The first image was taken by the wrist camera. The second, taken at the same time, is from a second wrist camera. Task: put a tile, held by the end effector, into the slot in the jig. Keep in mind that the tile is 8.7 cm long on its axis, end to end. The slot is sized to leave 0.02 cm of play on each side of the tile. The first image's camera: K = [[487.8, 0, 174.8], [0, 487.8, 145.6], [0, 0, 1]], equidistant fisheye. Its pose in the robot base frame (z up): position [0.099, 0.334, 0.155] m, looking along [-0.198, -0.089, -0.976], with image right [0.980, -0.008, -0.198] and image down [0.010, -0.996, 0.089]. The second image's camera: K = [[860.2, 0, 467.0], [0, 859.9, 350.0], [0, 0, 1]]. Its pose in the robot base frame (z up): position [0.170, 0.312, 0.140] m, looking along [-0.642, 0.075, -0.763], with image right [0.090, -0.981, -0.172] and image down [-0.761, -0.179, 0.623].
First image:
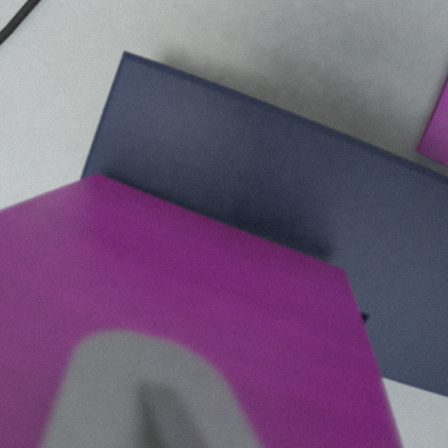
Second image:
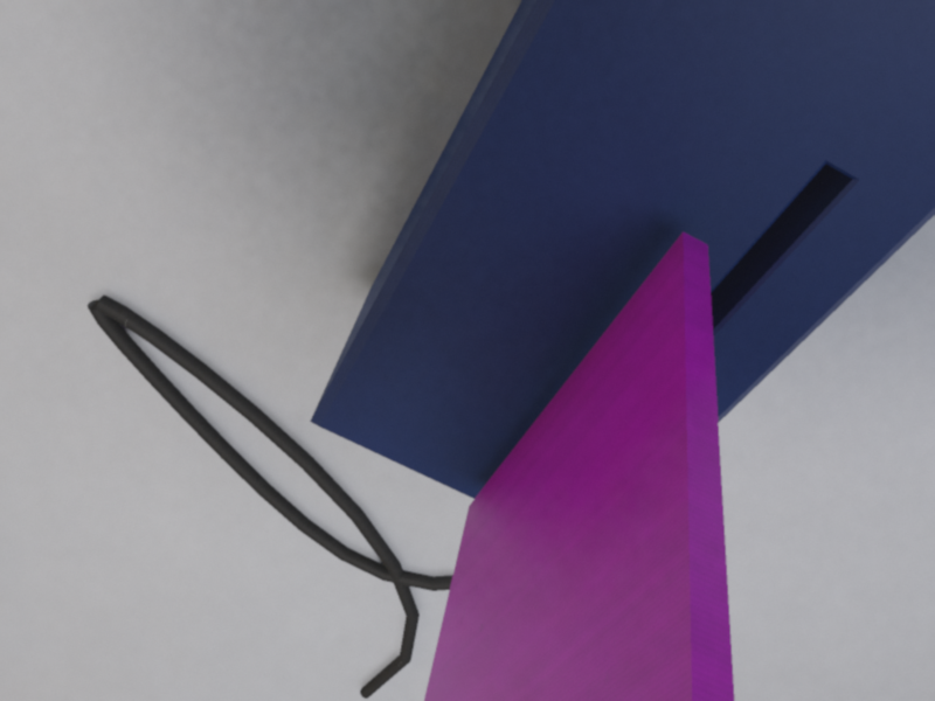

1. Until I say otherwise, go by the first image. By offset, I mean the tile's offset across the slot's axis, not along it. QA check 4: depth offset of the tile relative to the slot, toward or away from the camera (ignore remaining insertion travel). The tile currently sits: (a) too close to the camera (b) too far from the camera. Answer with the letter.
a
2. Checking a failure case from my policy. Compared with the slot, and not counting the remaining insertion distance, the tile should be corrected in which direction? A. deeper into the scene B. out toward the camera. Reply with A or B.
A
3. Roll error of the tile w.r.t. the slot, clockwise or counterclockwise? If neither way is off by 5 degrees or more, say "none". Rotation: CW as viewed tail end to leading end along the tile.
none
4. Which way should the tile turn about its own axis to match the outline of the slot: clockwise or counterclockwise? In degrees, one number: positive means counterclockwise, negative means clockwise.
-1
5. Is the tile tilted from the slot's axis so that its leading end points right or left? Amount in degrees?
right, 1 degree
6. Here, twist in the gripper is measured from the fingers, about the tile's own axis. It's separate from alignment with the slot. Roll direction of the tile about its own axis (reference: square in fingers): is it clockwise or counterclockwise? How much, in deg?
counterclockwise, 1 degree
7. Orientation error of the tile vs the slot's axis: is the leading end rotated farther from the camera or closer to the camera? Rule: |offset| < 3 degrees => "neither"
neither
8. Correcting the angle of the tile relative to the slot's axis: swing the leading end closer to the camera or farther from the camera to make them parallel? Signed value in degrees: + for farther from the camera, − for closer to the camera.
0
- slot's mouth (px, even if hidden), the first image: (251, 280)
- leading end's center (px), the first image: (216, 228)
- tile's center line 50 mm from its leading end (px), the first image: (166, 322)
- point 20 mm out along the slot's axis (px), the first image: (246, 314)
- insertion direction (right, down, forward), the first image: [0.20, -0.09, 0.98]
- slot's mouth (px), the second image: (684, 344)
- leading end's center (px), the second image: (569, 395)
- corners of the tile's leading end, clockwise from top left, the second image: (683, 231), (707, 243), (487, 513), (469, 505)
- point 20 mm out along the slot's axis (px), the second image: (687, 444)
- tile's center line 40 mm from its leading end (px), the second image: (536, 643)
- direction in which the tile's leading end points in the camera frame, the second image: [0.18, -0.63, 0.75]
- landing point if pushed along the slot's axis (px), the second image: (572, 368)
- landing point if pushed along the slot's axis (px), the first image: (219, 222)
